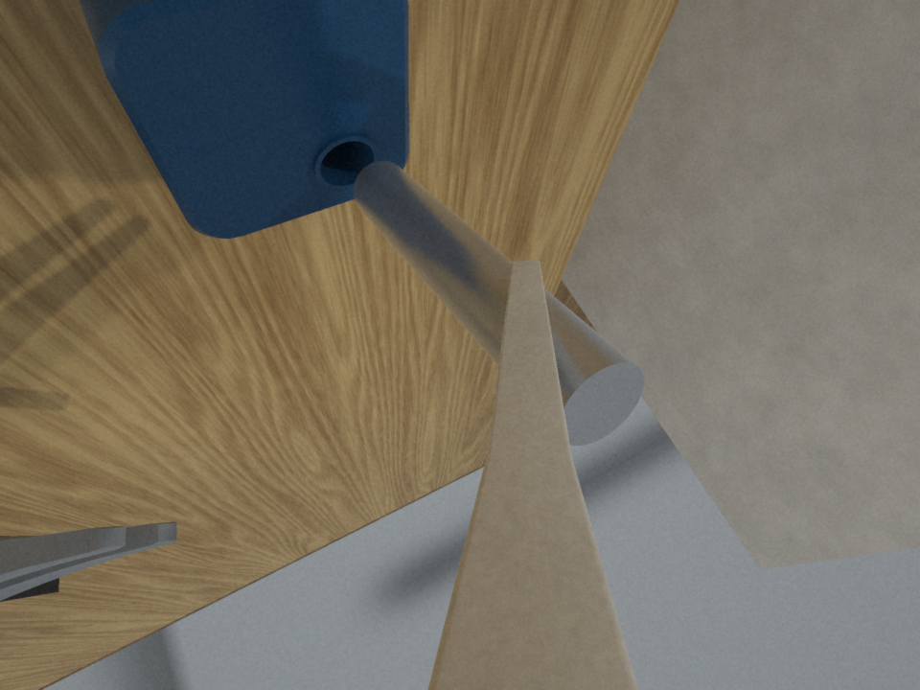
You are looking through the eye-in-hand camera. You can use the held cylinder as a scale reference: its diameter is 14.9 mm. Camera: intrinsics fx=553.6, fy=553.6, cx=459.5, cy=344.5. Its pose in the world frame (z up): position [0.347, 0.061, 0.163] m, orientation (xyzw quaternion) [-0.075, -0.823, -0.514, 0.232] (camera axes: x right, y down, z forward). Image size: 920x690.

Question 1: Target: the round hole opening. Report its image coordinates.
(347, 164)

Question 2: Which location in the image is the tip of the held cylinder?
(381, 189)

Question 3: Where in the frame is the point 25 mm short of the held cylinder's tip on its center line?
(419, 227)

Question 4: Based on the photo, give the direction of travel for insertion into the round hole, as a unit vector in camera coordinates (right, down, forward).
[-0.46, -0.81, 0.36]

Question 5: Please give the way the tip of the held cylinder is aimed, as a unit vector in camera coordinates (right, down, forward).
[-0.45, -0.54, 0.71]

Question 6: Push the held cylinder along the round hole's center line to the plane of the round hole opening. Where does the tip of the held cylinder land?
(362, 157)

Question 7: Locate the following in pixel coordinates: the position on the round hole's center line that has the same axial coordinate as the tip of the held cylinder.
(365, 196)

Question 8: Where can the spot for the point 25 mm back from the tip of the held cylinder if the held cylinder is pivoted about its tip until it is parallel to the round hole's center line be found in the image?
(423, 262)

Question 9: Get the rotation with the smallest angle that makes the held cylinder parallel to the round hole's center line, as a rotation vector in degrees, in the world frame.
[-26, -1, 0]

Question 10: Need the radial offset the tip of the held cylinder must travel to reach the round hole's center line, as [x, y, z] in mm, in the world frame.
[4.4, 0.9, 0.0]

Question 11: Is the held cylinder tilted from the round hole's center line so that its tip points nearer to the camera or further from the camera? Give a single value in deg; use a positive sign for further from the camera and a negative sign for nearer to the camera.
25

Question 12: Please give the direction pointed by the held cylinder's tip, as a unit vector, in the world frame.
[-0.02, 0.43, -0.90]

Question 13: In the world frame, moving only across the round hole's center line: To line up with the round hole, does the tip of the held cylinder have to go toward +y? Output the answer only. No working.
Yes

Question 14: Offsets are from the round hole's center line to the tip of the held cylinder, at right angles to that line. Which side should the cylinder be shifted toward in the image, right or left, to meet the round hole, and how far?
Left, 4 mm

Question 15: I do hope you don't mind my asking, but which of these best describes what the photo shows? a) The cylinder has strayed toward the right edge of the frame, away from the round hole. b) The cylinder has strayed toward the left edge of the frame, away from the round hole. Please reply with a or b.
a
